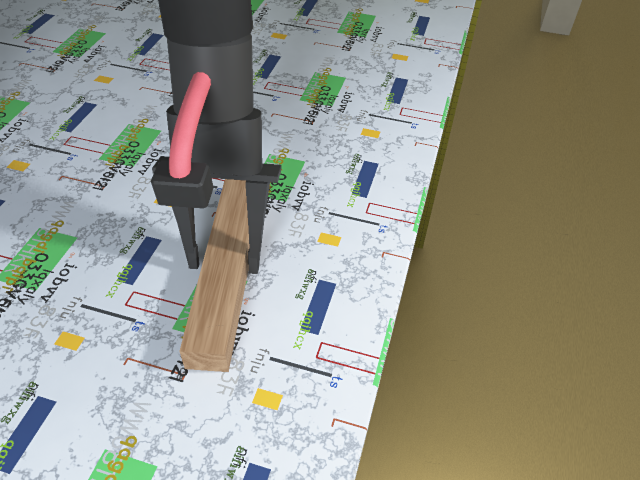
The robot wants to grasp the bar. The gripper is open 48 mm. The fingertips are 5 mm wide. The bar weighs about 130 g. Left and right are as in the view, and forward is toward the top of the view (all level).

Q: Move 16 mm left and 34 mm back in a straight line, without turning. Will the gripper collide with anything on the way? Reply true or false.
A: true
